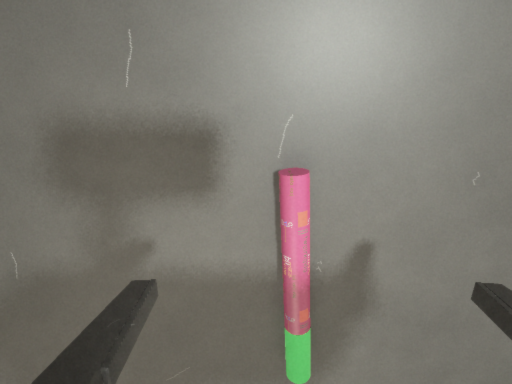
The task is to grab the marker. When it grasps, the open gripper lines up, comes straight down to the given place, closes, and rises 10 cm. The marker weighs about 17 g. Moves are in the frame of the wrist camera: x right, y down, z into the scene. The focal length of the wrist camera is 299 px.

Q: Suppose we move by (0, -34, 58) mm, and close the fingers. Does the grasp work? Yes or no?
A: Yes

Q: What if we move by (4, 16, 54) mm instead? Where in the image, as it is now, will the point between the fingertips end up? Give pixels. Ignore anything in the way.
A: (302, 286)

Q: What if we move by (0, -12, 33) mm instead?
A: (300, 239)

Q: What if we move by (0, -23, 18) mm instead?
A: (305, 218)
